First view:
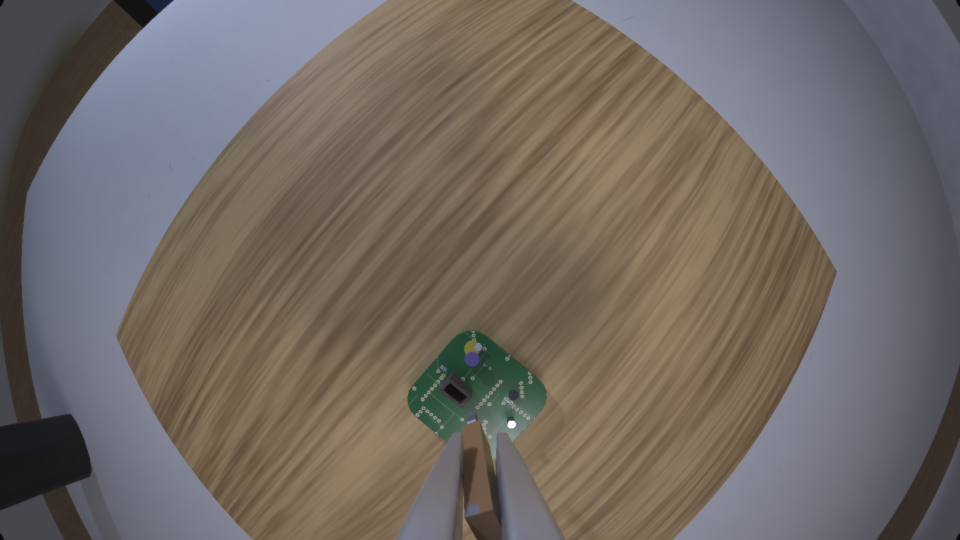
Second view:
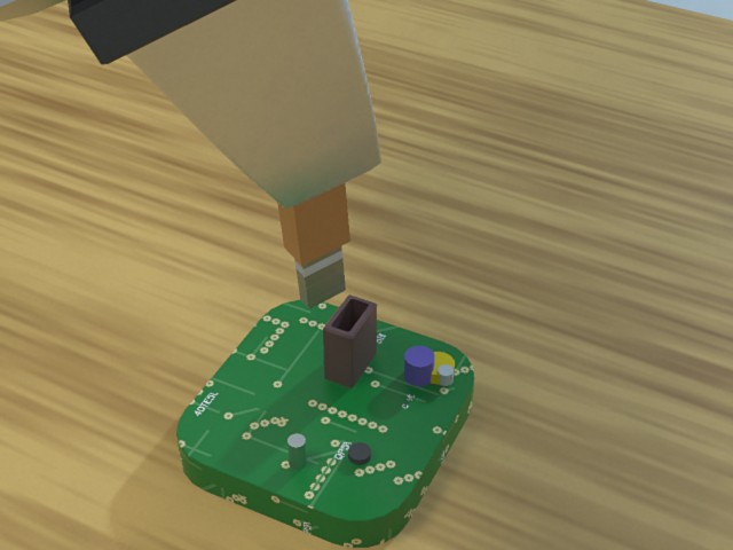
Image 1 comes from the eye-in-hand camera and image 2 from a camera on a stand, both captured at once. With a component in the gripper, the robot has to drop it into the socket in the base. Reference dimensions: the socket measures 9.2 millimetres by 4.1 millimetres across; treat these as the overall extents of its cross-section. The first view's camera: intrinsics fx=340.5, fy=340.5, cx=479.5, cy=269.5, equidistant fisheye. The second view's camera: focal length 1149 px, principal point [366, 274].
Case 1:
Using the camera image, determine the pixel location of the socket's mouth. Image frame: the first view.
[455, 393]
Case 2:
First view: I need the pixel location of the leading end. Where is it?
[474, 420]
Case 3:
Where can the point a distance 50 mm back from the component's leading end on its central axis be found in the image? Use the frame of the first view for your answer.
[483, 503]
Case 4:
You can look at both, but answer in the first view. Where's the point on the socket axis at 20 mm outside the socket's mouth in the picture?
[450, 408]
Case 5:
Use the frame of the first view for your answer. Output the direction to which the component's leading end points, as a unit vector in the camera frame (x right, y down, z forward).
[-0.06, 0.04, 1.00]
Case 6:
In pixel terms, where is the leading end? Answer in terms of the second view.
[323, 295]
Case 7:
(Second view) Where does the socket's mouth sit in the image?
[350, 315]
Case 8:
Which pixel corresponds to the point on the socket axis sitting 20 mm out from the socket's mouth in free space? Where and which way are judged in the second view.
[349, 235]
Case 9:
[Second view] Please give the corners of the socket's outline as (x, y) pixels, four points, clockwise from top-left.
[351, 298], [369, 304], [349, 332], [330, 326]
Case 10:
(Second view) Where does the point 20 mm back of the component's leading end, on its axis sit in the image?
[313, 214]
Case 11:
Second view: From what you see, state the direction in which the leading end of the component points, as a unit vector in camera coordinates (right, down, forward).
[0.05, 0.71, 0.71]
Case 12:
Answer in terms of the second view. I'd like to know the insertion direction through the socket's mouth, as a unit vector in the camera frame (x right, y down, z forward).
[0.00, 0.76, 0.65]
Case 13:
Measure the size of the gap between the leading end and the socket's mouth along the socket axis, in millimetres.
13.2 mm
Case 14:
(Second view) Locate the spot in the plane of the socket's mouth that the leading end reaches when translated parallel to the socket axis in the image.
[324, 347]
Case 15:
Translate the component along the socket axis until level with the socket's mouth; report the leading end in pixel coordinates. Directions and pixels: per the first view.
[475, 410]
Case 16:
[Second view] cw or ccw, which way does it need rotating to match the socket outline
ccw
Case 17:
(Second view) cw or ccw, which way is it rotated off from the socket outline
cw
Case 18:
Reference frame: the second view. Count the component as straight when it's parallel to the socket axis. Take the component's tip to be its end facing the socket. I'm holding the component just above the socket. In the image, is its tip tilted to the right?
Yes
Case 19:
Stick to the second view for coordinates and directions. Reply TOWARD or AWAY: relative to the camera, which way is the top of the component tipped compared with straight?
TOWARD
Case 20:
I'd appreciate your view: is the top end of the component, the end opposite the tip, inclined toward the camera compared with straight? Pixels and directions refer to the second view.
Yes
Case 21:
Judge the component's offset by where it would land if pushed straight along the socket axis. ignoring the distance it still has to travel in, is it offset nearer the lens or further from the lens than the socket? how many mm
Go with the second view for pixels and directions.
nearer the lens, 9.0 mm
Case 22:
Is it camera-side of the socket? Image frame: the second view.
Yes.
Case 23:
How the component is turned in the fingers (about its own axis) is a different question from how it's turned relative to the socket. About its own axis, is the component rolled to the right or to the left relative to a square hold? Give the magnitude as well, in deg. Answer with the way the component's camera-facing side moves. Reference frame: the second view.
right, 20°
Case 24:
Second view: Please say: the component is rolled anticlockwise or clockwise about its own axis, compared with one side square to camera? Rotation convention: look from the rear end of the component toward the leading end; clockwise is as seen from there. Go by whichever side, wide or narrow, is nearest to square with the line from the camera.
anticlockwise
